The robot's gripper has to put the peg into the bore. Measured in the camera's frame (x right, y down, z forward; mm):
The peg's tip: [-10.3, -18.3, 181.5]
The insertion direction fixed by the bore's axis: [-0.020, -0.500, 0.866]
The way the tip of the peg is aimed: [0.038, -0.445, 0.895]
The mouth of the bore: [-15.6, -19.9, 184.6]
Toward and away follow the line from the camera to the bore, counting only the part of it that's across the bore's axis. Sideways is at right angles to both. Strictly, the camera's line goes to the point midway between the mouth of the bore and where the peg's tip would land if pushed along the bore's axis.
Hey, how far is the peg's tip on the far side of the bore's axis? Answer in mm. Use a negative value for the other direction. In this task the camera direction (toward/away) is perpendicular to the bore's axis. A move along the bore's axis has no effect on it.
-0.8
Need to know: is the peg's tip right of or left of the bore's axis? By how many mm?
right, 5.1 mm
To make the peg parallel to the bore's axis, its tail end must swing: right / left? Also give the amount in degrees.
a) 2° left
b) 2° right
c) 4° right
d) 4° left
c
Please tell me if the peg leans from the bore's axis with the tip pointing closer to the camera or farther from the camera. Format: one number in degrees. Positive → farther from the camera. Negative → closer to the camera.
+3
